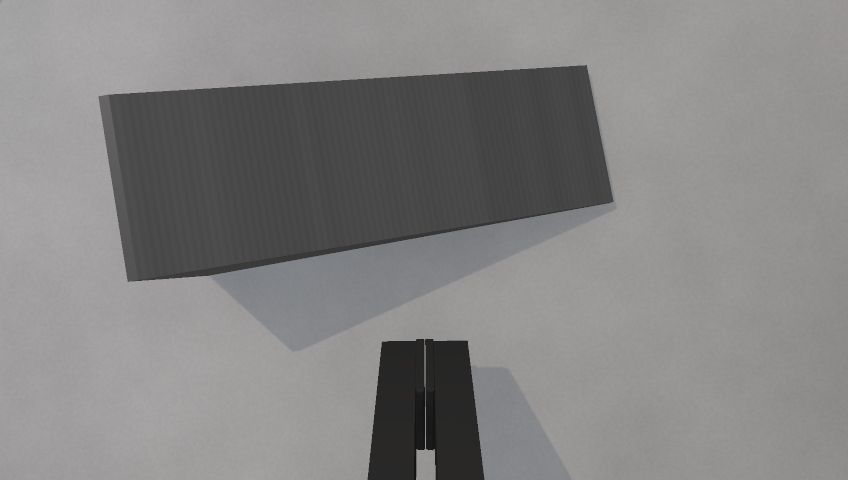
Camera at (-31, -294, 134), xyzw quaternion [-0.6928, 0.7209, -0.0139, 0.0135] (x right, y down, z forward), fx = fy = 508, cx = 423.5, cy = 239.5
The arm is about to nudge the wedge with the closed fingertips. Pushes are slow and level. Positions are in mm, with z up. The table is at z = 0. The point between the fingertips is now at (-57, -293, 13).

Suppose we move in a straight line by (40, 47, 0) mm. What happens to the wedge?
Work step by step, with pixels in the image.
The push goes from (425, 367) to (221, 208).
In the image, it goes mostly left.
The center of mass is at (332, 174).
The push's line passes below the center of mass.
Pushing left, below the center of mass, turns it clockwise.
Answer: It slides, and turns clockwise by about 20° (seen from above).
